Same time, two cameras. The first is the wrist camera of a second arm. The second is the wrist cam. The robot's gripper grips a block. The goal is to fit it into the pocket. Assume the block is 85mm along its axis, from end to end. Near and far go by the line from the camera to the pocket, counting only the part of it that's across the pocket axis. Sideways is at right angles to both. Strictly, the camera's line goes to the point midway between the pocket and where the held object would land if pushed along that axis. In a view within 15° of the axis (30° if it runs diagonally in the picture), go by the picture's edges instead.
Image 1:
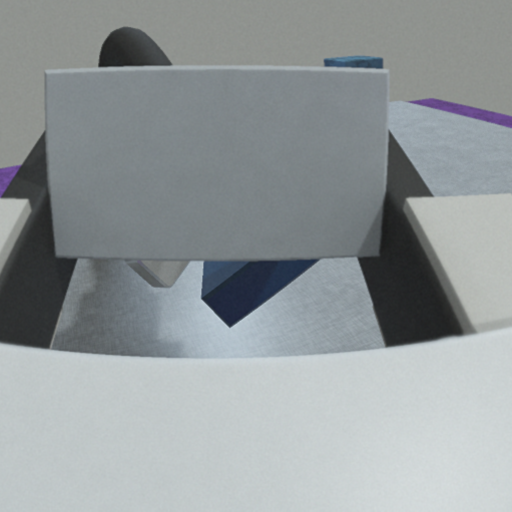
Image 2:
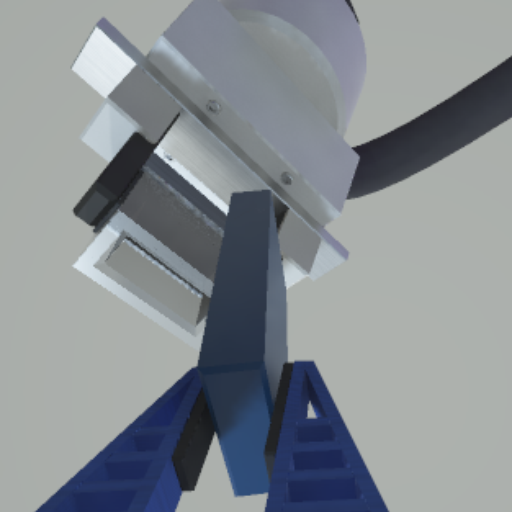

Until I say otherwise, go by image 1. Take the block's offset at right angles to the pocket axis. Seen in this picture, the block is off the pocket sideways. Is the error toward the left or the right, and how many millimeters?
Toward the right, 4.1 mm
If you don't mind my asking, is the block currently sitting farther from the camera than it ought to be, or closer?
farther
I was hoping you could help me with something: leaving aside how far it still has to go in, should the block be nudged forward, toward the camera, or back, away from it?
forward
